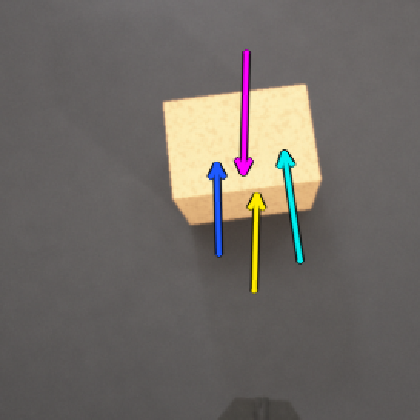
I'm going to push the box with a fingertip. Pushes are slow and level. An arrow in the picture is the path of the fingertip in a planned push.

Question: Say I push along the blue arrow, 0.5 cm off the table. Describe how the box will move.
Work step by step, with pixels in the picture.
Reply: The push goes from (219, 254) to (216, 164).
In the picture, it goes mostly up.
The center of mass is at (243, 160). Projected to the push's height, it's at (245, 173).
The push's line passes left of the center of mass.
Pushing up, left of the center of mass, turns it clockwise.
Answer: It slides, and turns clockwise by about 40° (seen from above).
